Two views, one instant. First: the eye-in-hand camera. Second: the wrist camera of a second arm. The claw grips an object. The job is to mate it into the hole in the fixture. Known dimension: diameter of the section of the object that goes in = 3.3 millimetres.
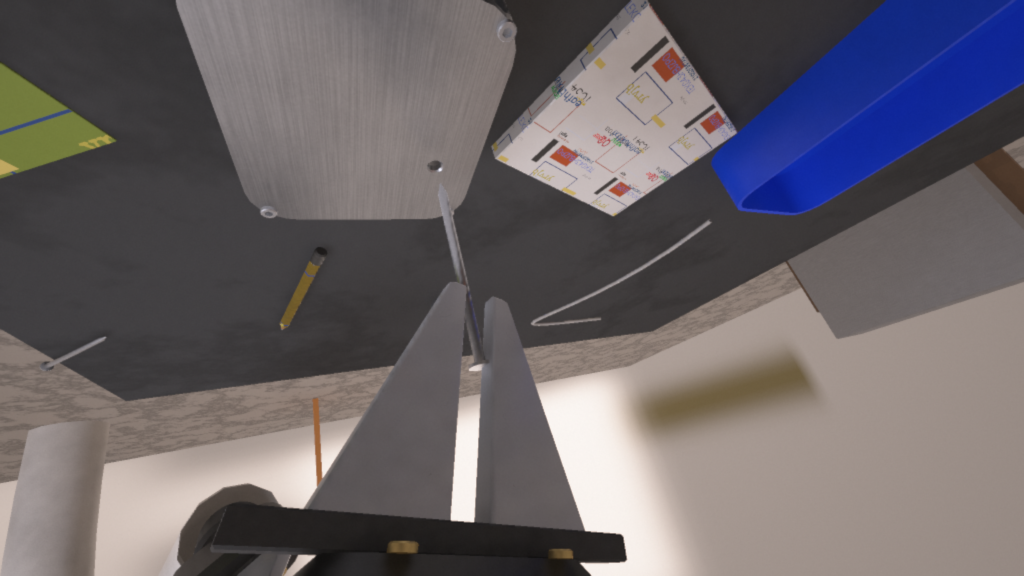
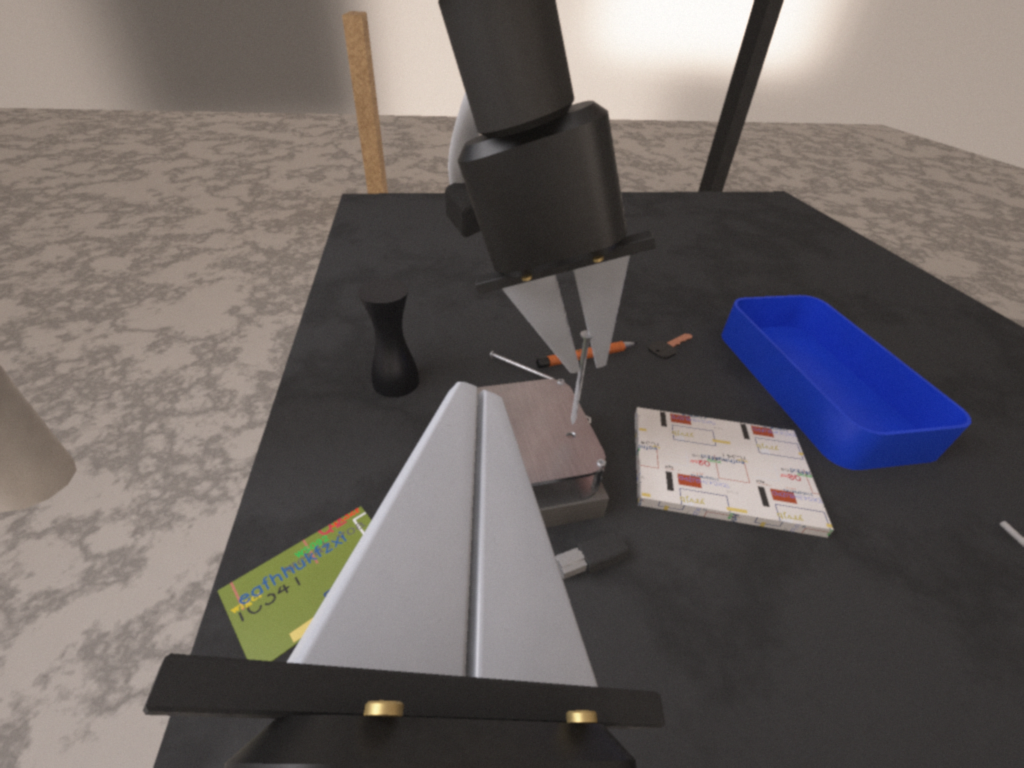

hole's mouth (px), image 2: (570, 435)
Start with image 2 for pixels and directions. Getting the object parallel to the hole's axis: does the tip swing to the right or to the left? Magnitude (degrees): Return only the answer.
left, 1°
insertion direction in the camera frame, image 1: [-0.25, -0.89, 0.39]
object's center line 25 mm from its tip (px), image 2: (577, 394)
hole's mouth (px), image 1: (435, 166)
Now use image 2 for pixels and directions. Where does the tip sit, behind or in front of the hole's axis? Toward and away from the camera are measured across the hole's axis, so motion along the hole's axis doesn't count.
behind
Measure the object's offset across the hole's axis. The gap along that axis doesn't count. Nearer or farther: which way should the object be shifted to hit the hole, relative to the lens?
Nearer
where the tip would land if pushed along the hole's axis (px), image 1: (436, 165)
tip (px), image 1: (440, 183)
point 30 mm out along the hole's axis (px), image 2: (577, 400)
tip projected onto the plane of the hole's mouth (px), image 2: (570, 434)
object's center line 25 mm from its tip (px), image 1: (453, 242)
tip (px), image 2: (572, 424)
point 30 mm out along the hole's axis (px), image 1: (450, 234)
